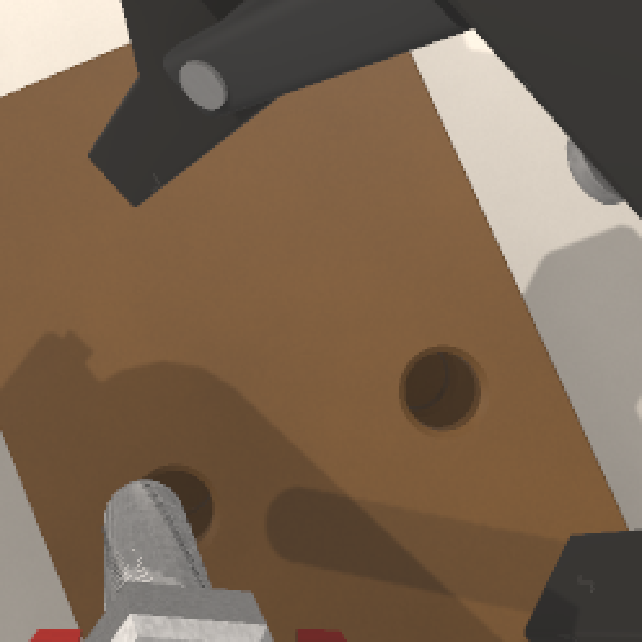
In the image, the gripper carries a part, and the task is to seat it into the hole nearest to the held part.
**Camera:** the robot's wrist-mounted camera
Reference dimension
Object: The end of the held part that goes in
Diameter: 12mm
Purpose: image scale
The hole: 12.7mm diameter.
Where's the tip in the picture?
[143, 520]
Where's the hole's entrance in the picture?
[174, 512]
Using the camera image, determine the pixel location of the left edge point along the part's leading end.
[103, 522]
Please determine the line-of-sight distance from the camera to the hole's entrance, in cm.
18.4 cm
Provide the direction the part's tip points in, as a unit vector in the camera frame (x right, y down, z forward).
[-0.12, 0.12, 0.99]
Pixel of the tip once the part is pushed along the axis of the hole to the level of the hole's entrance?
[152, 490]
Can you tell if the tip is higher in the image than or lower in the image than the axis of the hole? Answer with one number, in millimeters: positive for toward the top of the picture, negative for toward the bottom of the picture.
3
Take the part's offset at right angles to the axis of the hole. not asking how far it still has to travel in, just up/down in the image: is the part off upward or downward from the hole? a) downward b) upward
b
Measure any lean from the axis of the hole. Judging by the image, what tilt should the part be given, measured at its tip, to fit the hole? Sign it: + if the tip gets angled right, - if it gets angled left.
7°
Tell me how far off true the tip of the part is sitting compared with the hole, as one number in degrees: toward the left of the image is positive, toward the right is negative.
7°
